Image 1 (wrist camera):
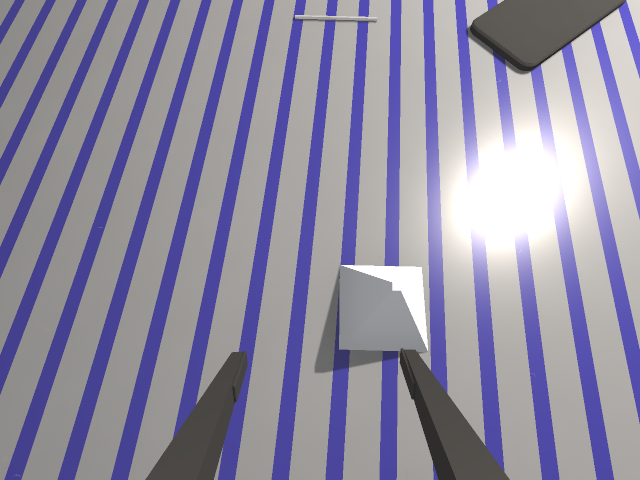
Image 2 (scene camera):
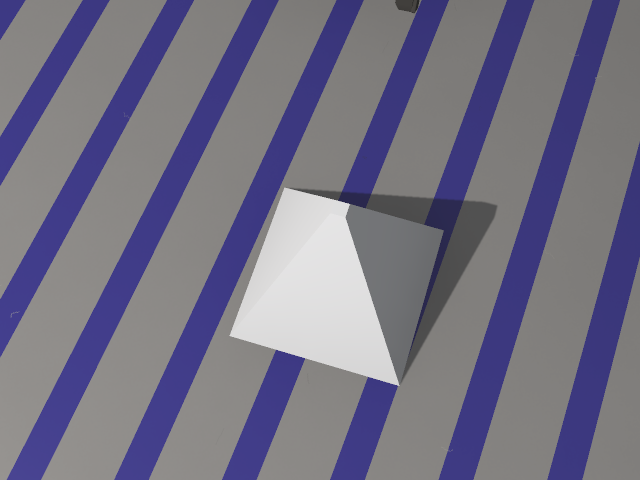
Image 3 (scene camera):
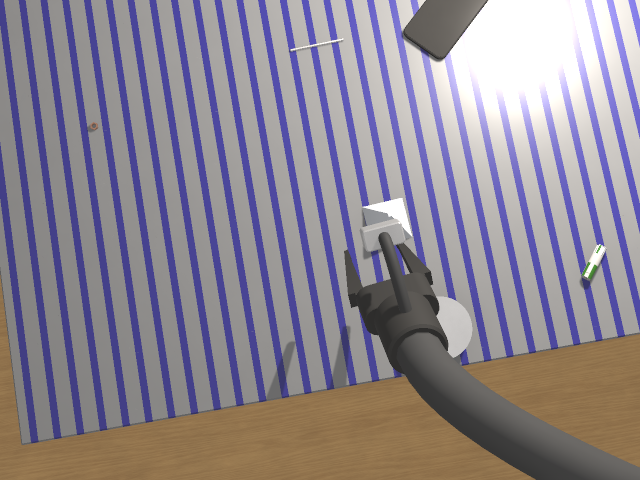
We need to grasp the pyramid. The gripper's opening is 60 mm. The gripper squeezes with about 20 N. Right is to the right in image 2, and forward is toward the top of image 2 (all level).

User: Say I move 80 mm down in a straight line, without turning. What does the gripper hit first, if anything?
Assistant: Nothing
